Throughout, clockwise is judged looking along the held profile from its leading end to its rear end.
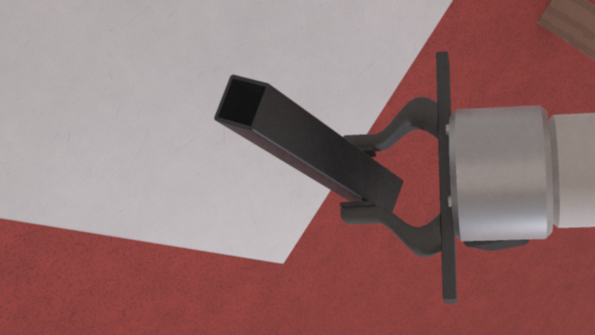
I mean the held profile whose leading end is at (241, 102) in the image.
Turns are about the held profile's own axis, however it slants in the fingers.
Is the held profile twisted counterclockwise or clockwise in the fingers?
clockwise
